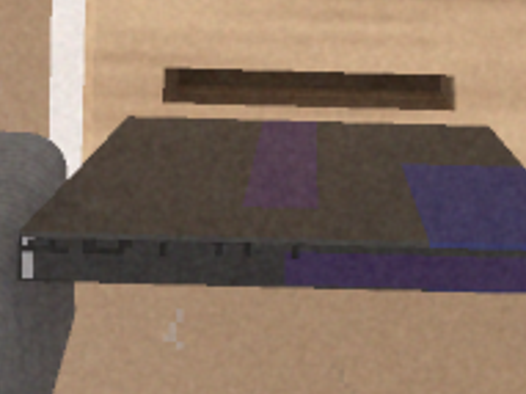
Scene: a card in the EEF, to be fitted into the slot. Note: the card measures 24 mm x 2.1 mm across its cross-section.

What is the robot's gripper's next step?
It's lined up and straight, so guide it straight in.
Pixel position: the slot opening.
x=309, y=89
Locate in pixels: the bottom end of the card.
x=308, y=136
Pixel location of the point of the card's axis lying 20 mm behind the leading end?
x=306, y=201
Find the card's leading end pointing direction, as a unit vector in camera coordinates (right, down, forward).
[-0.01, -0.02, 1.00]
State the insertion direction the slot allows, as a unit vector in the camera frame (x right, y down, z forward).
[0.00, -0.02, 1.00]
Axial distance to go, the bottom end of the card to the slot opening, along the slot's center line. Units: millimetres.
Hard to tell when looking along the axis: roughly 15 to 27 mm. A side view would settle it.
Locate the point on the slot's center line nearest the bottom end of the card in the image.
x=308, y=136
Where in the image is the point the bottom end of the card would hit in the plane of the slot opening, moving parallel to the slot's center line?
x=309, y=89
